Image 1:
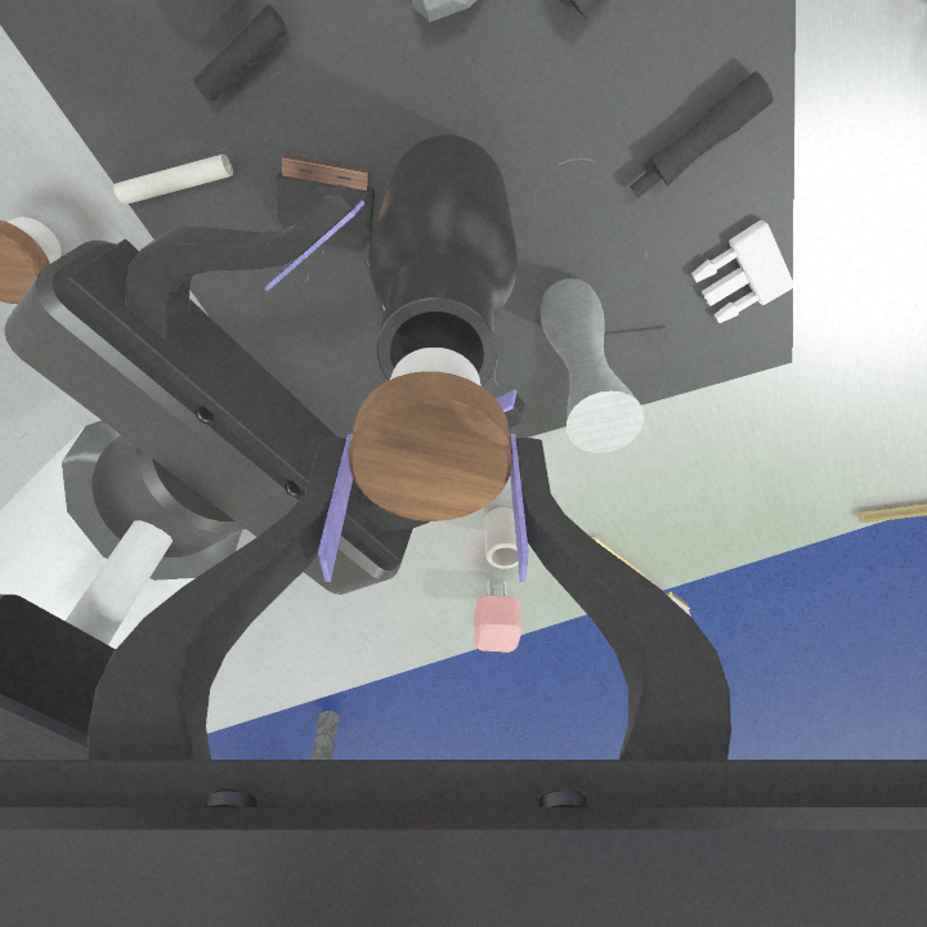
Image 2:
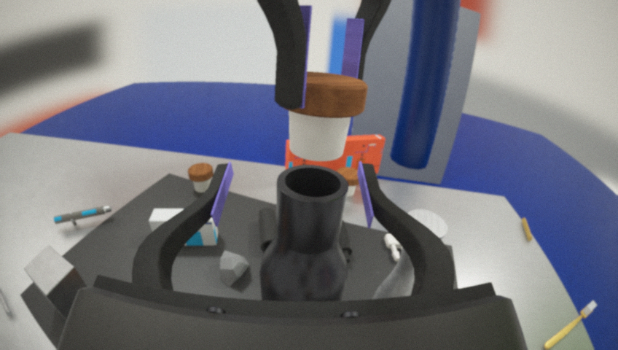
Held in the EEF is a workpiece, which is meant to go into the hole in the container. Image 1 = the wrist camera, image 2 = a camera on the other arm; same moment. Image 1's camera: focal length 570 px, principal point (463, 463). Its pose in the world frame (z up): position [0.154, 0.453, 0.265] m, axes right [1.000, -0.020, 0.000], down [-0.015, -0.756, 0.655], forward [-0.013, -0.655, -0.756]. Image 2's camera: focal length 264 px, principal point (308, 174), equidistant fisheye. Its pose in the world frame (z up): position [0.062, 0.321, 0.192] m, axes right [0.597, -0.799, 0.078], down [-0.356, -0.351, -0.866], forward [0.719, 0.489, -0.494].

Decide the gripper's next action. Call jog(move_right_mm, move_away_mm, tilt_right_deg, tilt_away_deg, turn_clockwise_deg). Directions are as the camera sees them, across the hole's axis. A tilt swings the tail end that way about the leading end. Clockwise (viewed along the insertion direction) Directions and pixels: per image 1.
jog(-0.2, 0.0, 0, 0, 0)
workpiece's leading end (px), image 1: (435, 387)
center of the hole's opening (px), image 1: (436, 355)
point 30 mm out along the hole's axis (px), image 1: (432, 423)
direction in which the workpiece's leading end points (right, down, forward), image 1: [0.00, -0.66, 0.75]
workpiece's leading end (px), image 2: (316, 149)
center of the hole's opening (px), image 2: (312, 181)
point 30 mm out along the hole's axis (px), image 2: (319, 115)
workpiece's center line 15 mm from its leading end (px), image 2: (319, 114)
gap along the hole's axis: 15.3 mm
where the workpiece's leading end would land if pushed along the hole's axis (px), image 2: (313, 180)
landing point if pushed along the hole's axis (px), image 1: (437, 355)
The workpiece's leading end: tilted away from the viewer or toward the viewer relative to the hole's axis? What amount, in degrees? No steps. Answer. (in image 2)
0°
